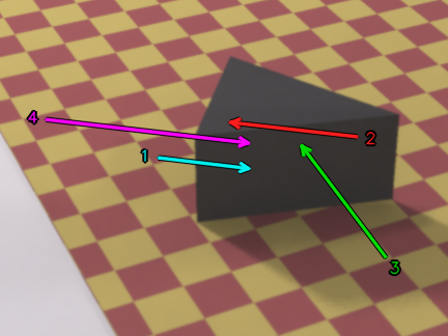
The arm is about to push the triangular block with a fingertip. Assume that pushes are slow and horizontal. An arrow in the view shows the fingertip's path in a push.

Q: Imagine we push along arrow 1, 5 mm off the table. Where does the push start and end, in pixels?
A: From (159, 157) to (248, 168)

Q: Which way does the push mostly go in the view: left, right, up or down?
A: right

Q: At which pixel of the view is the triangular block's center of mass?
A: (273, 143)

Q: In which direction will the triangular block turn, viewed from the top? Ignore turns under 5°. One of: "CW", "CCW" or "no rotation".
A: no rotation
